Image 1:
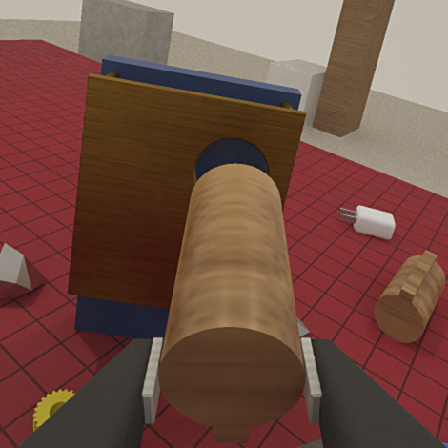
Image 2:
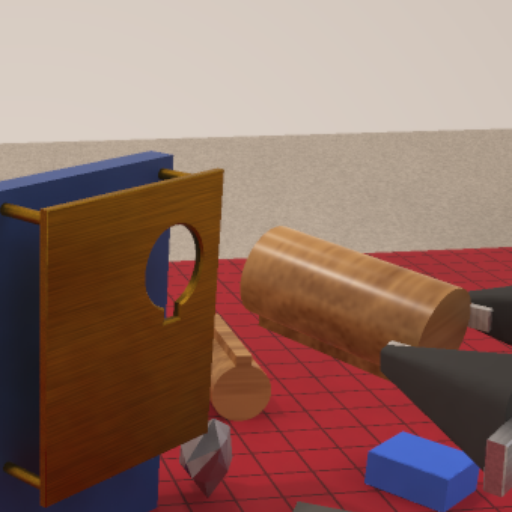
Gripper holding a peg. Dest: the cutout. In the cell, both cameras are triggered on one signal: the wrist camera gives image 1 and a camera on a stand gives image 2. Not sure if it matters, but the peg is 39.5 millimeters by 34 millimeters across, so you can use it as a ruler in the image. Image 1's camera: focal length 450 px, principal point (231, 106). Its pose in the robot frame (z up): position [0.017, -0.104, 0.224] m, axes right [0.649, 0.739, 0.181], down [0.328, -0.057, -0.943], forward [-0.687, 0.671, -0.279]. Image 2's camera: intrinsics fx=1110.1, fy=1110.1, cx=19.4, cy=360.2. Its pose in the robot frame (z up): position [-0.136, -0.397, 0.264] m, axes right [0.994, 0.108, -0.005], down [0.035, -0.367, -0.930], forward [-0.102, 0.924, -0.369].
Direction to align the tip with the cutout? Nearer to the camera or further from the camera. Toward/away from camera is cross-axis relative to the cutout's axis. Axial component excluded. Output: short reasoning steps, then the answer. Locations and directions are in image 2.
Image 2: tip at (268, 269), cutout at (175, 267)
Image 1: tip at (235, 203), cutout at (231, 173)
Let g be the gap along the axis, d the offset away from image 2's camera, and s the offset downward in image 2
s ≈ -8.3 mm
In image 2 it looks 33.7 mm out along the axis: 0.8 g + 0.61 d + 0.01 s = 33.7
In image 1 it looks 1.6 mm across the axis (right is positive): 0.86 d - 0.51 s = 1.6
Solving: g = 44.6 mm, d = -3.1 mm
=> further

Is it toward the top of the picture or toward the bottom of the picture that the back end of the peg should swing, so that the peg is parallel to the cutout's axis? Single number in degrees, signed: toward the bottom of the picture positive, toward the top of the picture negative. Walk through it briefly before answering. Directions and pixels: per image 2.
Tip at (268, 269)
50 mm back along its center line: (386, 315)
If it were straight, that would be at (389, 300)
The difference has a component of 14.5 px toward the bottom of the picture
At about 2.93 px/mm, that's 14.5 / 2.93 = 4.9 mm
Its back end leans asin(4.9 / 50) = 6° that way, so its tip points toward the top of the picture
=> -6

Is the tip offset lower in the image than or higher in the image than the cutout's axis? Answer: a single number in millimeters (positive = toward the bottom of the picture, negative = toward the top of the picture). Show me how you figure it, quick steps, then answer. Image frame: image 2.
Tip at (268, 269), cutout at (175, 267)
Gap along the axis ≈ 44.8 mm
Pushed straight in, it lands at (176, 246)
Its miss has a component of 20.7 px toward the top of the picture
Scale that way ≈ 2.5 px/mm
Offset = 20.7 / 2.5 = 8.3 mm
=> -8.3

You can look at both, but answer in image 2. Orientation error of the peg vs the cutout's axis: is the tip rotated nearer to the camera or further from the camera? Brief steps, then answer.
If it were straight, the peg would be seen about 57° from end-on
It's seen about 59° from end-on
Its back end leans 59 - 57 = 2° further from the camera, so its tip points nearer to the camera
=> nearer

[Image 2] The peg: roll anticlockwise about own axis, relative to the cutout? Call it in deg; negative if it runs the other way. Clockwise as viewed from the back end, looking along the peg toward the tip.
+10
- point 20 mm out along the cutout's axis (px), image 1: (231, 193)
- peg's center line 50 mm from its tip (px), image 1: (233, 308)
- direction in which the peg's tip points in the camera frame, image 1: [0.02, -0.38, 0.92]
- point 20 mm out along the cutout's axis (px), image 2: (214, 278)
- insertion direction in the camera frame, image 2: [-0.68, -0.27, 0.69]
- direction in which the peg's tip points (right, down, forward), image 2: [-0.67, -0.36, 0.65]
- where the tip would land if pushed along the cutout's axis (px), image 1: (234, 156)

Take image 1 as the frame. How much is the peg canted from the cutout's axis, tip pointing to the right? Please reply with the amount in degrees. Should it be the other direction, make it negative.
+1
